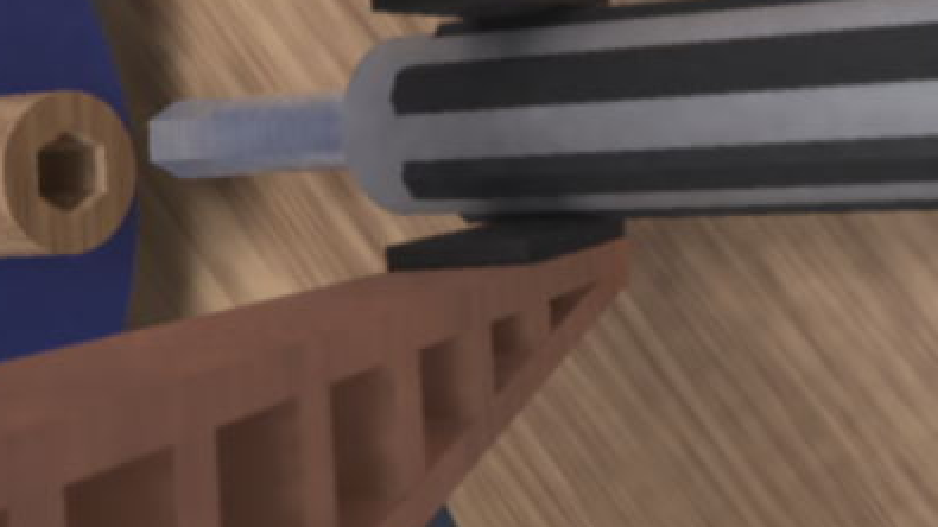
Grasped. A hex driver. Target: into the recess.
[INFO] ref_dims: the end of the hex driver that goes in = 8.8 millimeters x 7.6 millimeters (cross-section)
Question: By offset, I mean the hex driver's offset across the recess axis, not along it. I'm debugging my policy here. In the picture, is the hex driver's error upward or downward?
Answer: Upward

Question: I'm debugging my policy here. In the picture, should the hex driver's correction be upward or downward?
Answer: Downward

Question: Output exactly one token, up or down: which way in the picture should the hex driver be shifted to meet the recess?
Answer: down

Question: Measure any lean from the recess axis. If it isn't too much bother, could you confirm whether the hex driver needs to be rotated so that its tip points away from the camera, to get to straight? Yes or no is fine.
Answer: No

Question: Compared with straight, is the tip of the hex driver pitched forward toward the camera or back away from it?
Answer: The tip is pitched back away from the camera.

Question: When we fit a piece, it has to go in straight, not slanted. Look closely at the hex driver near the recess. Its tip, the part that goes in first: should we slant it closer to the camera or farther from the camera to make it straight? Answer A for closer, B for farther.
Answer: A

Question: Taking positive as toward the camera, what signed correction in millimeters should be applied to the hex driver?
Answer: +7 mm

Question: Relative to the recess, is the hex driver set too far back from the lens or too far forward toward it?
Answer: Too far back from the lens, 7 mm.
